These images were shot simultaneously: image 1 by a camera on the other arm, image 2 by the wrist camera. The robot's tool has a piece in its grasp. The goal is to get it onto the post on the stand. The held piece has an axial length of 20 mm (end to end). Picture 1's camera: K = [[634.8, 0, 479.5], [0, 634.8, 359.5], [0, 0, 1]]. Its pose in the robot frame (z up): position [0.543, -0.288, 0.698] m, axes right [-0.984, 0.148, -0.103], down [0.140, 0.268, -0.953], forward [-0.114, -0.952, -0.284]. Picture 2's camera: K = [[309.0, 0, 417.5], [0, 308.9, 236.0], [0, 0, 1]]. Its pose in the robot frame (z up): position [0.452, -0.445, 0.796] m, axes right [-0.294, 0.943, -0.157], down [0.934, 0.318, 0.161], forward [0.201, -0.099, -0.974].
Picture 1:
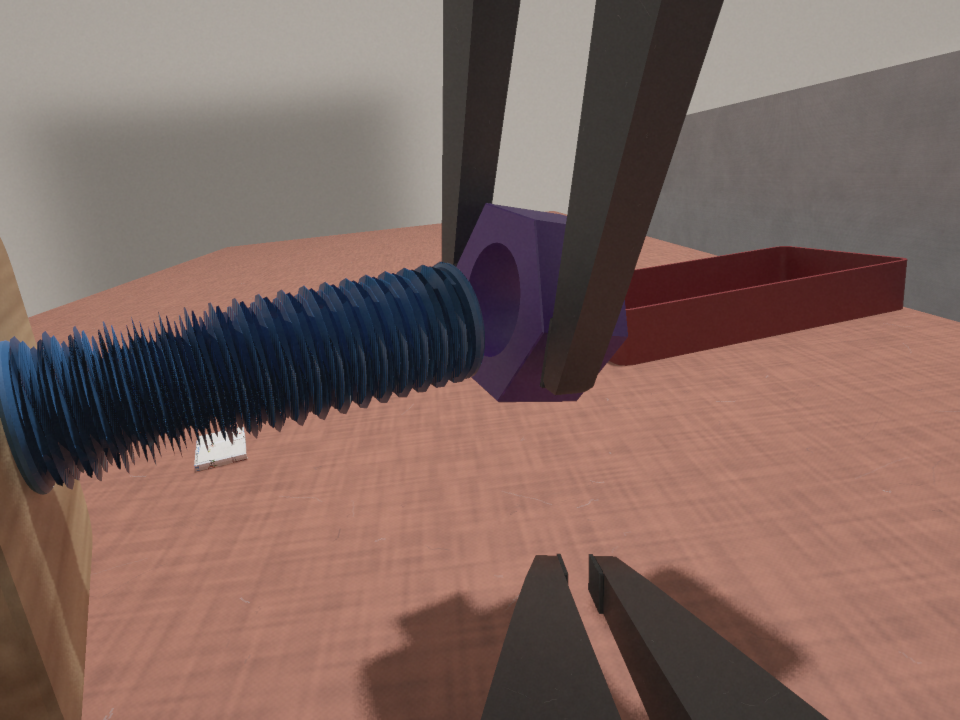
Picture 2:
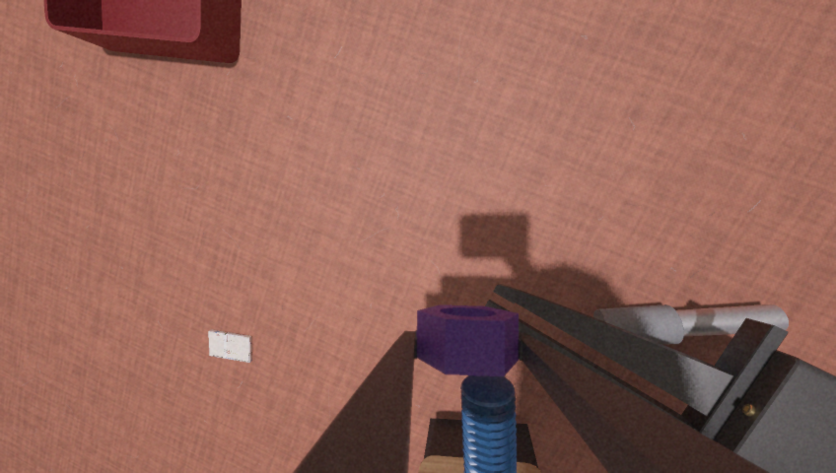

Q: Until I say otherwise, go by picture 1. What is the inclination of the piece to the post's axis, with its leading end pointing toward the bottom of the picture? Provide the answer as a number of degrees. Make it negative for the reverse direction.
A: -14
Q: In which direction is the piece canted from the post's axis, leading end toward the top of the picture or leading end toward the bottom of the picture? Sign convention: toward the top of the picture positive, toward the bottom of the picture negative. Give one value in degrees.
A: +14
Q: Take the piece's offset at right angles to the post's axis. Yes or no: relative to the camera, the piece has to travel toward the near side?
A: Yes
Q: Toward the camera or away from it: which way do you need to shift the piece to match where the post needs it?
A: Toward
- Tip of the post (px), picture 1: (457, 320)
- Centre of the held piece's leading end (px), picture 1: (491, 300)
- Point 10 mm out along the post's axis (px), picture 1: (500, 310)
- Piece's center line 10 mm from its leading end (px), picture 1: (530, 303)
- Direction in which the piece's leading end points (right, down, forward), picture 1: [-0.89, -0.02, -0.46]
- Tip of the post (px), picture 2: (487, 386)
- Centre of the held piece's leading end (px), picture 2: (467, 359)
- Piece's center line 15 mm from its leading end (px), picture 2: (467, 324)
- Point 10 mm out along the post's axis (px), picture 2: (486, 365)
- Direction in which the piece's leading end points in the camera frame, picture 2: [-0.03, 1.00, -0.08]
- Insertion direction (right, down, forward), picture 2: [0.06, 0.99, 0.15]
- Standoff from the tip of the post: 12.7 mm
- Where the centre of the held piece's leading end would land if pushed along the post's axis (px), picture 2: (468, 386)
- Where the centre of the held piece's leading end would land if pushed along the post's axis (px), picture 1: (438, 311)
